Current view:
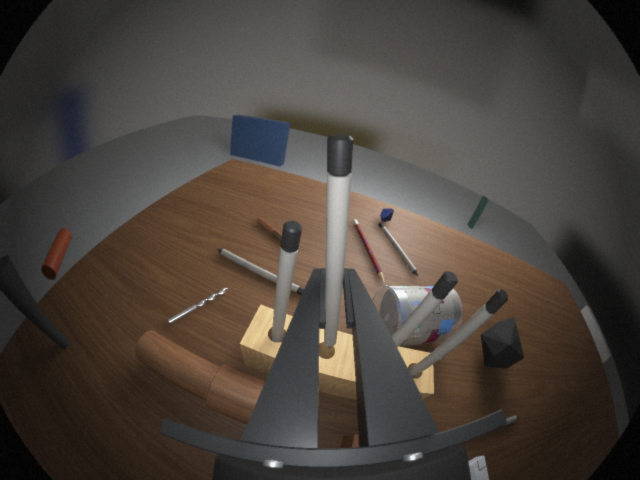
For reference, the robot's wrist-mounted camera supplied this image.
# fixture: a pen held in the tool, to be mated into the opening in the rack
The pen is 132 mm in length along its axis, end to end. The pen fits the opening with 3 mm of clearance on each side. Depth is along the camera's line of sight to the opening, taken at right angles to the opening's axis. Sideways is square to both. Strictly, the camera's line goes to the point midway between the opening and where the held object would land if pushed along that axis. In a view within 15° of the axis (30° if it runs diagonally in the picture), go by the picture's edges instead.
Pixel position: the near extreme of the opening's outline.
(321, 357)

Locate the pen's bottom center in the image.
(329, 348)

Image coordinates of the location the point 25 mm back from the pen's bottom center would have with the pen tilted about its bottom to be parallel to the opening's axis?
(339, 331)

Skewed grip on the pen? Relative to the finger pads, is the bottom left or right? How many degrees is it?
0°

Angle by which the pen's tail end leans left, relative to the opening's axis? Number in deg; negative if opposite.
12

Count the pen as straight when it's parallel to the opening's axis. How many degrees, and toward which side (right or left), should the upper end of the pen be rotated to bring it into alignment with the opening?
12° to the right

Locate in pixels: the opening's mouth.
(325, 350)

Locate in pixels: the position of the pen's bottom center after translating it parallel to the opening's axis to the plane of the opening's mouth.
(325, 354)

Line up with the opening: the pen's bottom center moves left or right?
Left

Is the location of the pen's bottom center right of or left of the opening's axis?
Right

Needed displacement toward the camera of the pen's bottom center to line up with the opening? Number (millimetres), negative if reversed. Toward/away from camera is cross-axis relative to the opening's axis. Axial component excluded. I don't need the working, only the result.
-3

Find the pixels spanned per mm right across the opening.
1.3

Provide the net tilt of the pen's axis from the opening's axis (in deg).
12°
